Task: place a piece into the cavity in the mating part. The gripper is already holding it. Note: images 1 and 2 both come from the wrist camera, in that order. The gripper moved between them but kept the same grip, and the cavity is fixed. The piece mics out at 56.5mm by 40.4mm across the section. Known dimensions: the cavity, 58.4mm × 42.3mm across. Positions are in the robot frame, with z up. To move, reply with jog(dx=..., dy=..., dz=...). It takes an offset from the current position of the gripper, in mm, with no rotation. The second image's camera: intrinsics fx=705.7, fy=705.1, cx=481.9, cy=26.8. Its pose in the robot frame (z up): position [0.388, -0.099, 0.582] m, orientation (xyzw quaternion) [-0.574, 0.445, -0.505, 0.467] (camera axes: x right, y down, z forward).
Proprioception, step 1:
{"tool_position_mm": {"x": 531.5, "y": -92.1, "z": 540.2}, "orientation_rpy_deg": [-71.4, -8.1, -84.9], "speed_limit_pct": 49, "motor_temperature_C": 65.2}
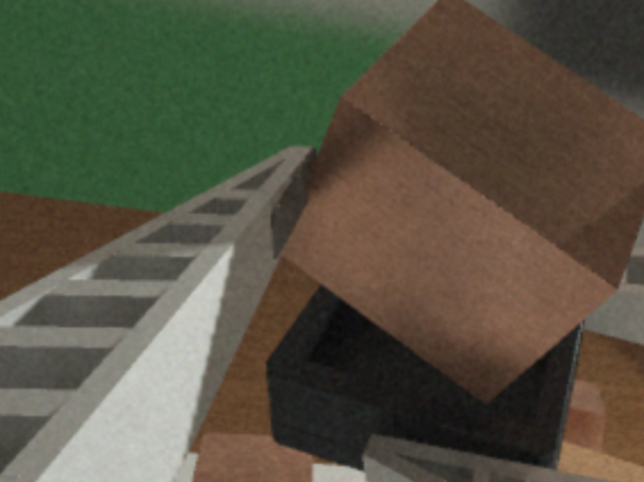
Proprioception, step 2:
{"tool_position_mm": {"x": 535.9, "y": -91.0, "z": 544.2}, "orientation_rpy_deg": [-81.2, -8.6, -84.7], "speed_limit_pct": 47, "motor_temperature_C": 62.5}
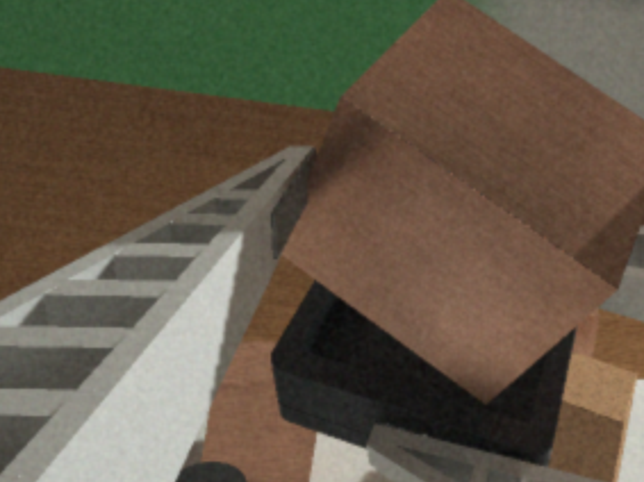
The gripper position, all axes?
{"x": 535.9, "y": -91.0, "z": 544.2}
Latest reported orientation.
[-81.2, -8.6, -84.7]
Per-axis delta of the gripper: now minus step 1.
{"x": 4.4, "y": 1.1, "z": 4.0}
